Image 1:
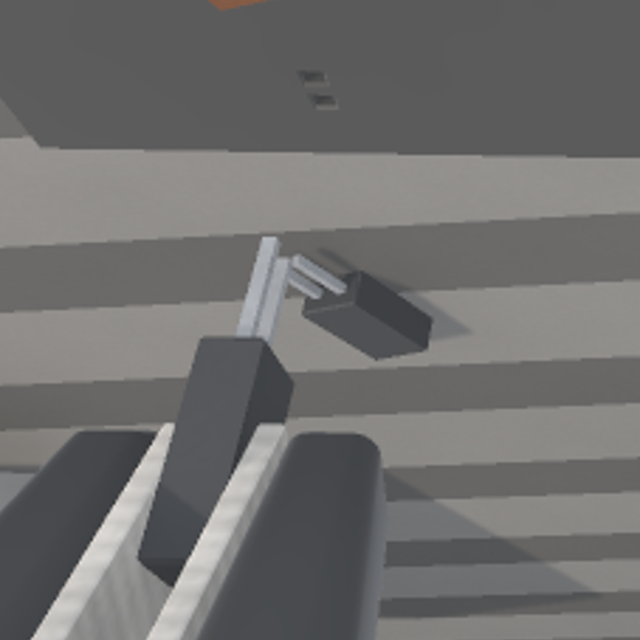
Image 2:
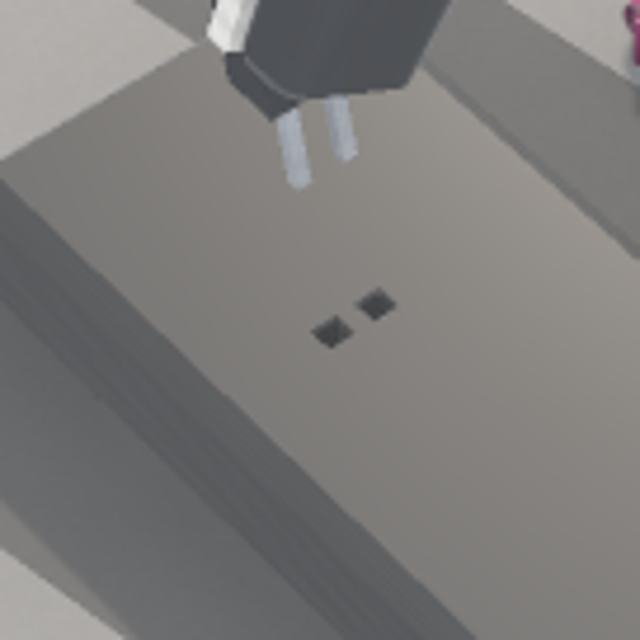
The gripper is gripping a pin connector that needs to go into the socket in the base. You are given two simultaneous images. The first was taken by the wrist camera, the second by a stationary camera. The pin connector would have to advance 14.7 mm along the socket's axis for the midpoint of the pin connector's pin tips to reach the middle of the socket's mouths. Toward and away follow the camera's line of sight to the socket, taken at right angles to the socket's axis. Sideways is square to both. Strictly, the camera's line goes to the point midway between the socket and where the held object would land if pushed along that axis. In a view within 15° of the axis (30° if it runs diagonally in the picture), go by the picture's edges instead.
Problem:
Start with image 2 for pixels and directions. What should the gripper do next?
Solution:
It's lined up and straight, so slide it straight in.
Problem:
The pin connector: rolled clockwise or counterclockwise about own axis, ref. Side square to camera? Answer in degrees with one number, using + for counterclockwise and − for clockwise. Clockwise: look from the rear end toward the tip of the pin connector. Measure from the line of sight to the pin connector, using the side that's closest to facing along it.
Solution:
28
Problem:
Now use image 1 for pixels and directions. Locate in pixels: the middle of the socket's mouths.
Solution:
(318, 90)
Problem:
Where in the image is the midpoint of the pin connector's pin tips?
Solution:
(278, 250)
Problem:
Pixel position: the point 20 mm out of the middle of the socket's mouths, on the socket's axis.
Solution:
(260, 314)
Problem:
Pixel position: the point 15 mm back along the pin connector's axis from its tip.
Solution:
(227, 444)
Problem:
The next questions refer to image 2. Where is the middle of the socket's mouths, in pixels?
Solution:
(354, 318)
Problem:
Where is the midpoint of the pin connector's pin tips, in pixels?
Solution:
(322, 167)
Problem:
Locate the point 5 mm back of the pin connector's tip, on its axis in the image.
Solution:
(312, 113)
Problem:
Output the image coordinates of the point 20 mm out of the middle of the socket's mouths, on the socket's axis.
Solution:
(313, 108)
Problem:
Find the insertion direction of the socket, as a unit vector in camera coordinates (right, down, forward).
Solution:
[-0.02, 0.62, 0.79]
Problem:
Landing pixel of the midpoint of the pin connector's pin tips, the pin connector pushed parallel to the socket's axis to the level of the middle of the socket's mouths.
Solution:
(352, 319)
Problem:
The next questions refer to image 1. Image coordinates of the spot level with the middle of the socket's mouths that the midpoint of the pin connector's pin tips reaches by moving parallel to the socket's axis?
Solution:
(319, 91)
